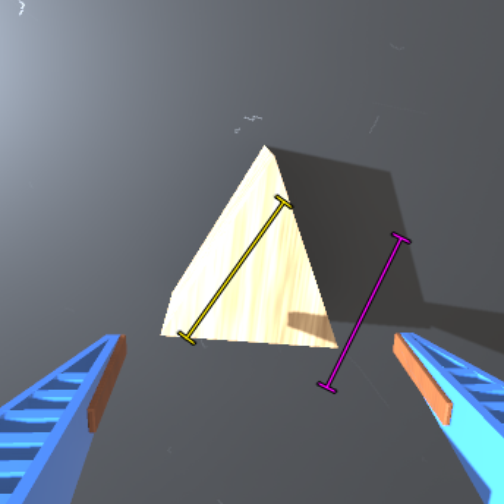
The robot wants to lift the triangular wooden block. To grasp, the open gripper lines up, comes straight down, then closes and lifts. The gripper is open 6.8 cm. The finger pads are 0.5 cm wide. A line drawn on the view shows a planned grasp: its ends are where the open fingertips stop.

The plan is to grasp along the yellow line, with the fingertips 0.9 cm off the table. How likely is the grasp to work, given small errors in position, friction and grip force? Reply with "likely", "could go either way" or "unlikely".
unlikely
